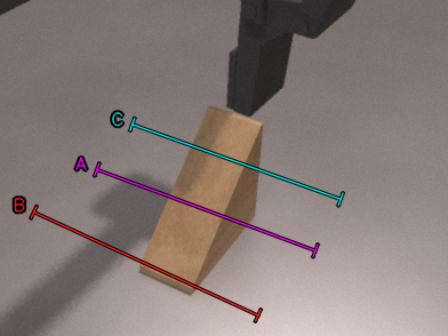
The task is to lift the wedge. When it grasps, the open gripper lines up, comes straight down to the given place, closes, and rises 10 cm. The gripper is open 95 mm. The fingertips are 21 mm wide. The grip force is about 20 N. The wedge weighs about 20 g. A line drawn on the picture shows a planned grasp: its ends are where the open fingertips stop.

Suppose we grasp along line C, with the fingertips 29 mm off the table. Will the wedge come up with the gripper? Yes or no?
Yes
